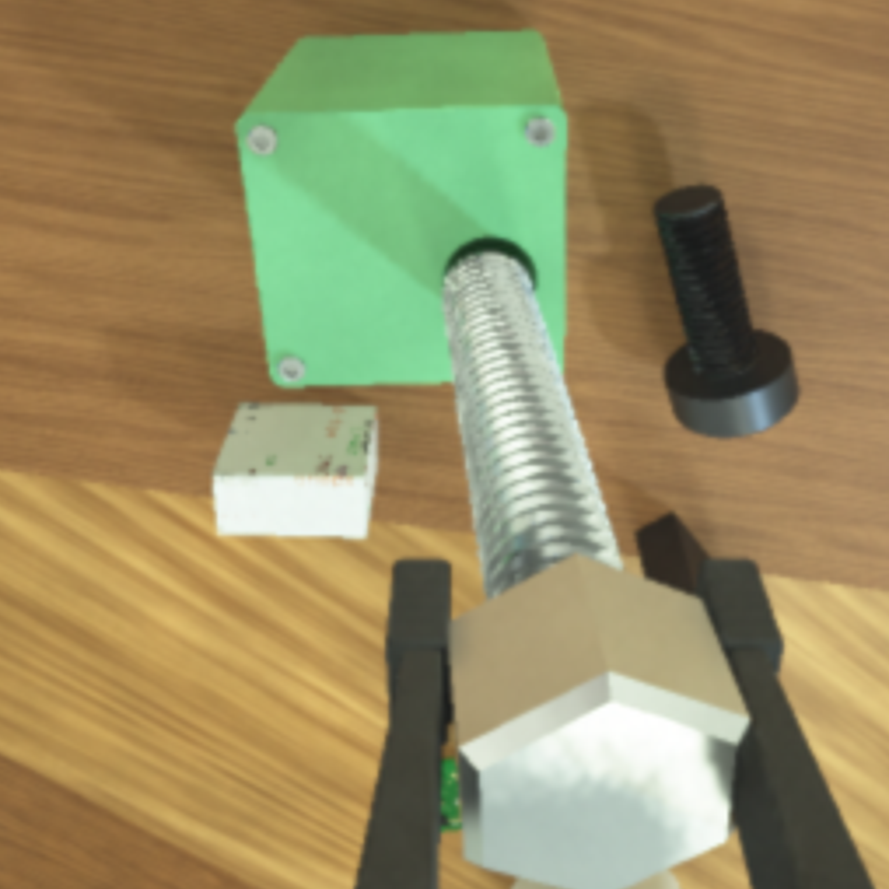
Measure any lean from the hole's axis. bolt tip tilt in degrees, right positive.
-5
